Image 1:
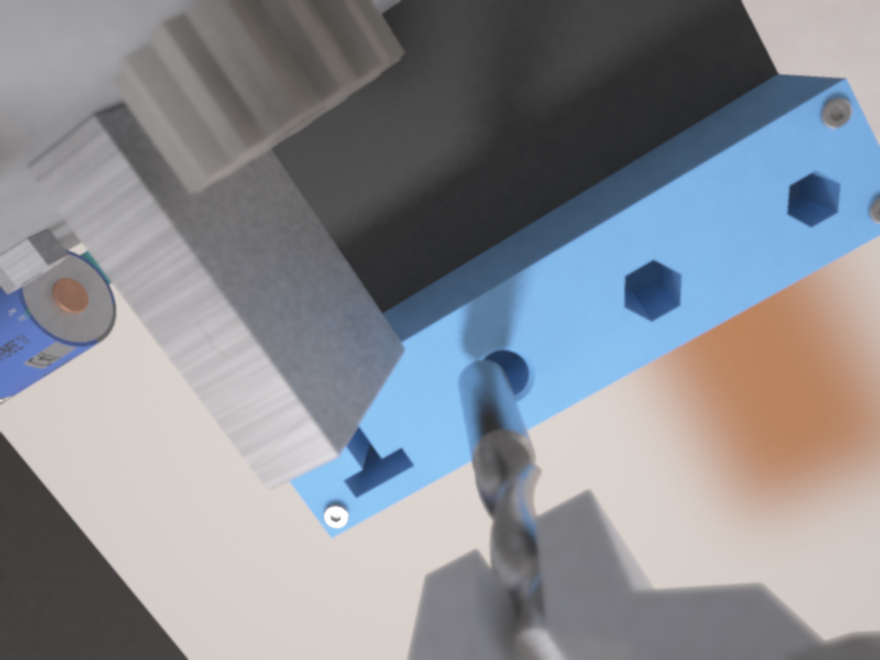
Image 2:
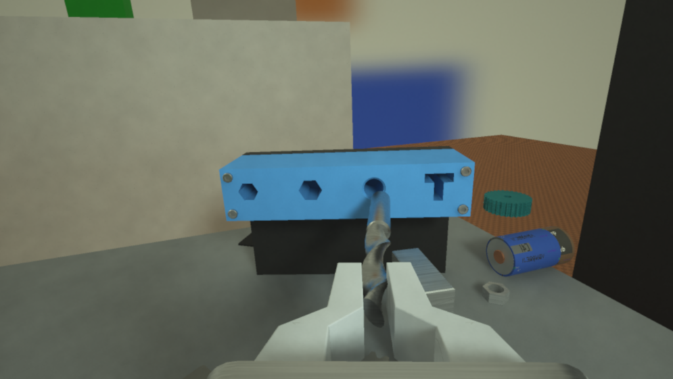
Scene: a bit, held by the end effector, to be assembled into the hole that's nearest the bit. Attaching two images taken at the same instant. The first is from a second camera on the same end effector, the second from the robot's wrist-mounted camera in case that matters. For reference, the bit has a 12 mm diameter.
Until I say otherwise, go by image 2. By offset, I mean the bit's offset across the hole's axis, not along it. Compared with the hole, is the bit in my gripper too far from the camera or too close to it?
It's too far from the camera.

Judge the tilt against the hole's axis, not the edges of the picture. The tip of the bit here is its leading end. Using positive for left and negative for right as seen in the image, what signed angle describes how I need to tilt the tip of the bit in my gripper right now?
5.8°

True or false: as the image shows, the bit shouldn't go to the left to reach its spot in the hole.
False

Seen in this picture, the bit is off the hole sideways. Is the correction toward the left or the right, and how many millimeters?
Toward the left, 3 mm

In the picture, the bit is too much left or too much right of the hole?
Too much right
